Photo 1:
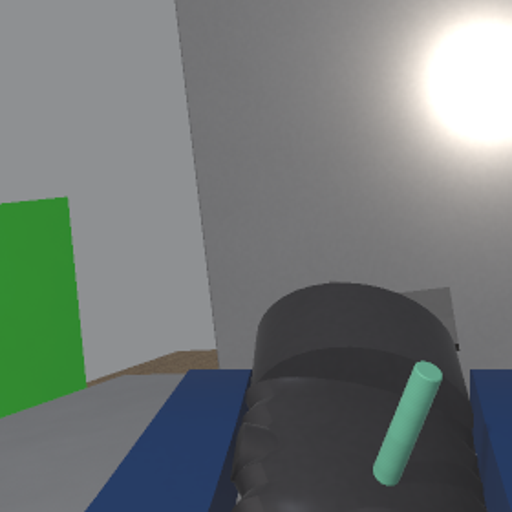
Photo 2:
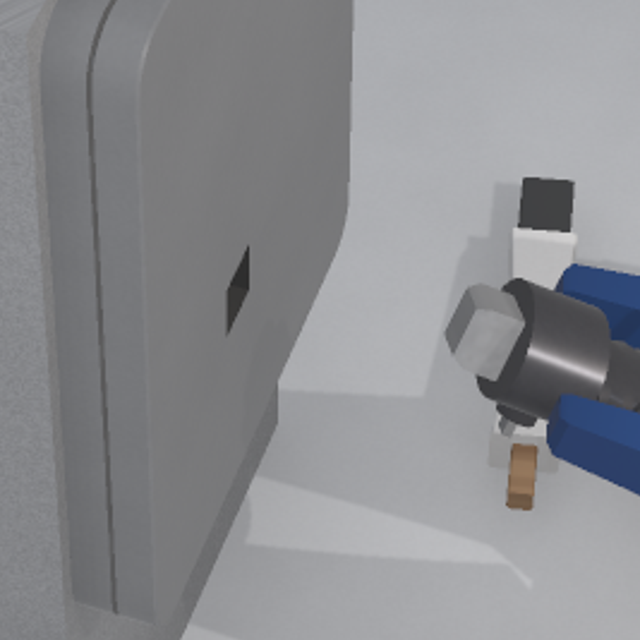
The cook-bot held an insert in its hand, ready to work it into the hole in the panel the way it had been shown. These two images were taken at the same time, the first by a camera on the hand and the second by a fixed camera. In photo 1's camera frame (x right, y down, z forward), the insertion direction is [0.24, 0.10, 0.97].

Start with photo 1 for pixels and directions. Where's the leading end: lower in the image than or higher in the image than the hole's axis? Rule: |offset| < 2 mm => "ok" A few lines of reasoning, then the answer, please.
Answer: Leading end at (355,316), hole at (423,322)
Gap along the axis ≈ 30.7 mm
Pushed straight in, it lands at (408,277)
Its miss has a component of 43.9 px toward the top of the picture
Scale that way ≈ 7.03 px/mm
Offset = 43.9 / 7.03 = 6.2 mm
Final answer: higher

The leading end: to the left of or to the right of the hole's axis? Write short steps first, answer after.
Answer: Leading end at (355,316), hole at (423,322)
Gap along the axis ≈ 30.7 mm
Pushed straight in, it lands at (408,277)
Its miss has a component of 14.7 px to the left
Scale that way ≈ 6.77 px/mm
Offset = 14.7 / 6.77 = 2.2 mm
Final answer: left

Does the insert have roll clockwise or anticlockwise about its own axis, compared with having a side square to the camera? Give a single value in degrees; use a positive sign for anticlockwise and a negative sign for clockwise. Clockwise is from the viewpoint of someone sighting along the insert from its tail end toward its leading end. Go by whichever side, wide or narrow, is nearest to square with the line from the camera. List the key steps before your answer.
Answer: Across its leading end, its midline runs from (324,307) to (385,323)
Square to the camera, that would run from (323,318) to (386,313)
So it's rolled about 23° clockwise
Final answer: -23

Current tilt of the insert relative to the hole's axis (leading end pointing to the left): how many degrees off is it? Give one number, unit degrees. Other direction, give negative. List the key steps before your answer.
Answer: Leading end at (355,316)
20 mm back along its center line: (365,443)
If it were straight, that would be at (296,357)
The difference has a component of 61.6 px to the right
At about 10.93 px/mm, that's 61.6 / 10.93 = 5.6 mm
Its tail end leans asin(5.6 / 20) = 16° that way, so its leading end points to the left
Final answer: +16

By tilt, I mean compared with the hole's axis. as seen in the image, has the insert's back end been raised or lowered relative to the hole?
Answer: it's been lowered.

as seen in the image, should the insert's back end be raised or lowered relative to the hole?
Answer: it should be raised.

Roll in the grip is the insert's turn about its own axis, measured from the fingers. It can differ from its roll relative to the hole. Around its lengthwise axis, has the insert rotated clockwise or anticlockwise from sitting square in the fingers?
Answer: clockwise

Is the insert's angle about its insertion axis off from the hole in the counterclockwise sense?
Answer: No.

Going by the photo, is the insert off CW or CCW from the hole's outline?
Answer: It's off 30° CW.
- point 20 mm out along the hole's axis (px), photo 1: (394,353)
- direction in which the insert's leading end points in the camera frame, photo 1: [-0.06, -0.29, 0.96]
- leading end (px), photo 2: (460,321)
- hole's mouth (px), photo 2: (237,290)
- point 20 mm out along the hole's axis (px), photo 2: (382,327)
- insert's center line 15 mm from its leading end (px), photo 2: (564,360)
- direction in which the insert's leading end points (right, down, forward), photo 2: [-0.92, -0.35, -0.18]
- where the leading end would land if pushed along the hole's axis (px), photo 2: (234,263)

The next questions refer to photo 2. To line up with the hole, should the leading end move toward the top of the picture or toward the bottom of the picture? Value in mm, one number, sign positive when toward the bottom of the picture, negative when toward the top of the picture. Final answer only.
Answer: +3.3

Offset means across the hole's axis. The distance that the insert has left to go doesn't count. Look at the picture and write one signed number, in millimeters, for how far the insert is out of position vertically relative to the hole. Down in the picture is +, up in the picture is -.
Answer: -3.3 mm
